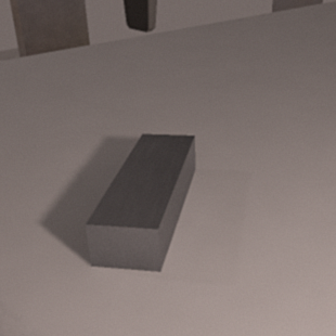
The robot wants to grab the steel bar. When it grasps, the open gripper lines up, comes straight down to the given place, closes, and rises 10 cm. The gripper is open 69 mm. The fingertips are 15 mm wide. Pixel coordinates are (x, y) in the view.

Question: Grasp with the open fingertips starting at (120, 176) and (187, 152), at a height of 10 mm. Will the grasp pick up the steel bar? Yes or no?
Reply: No
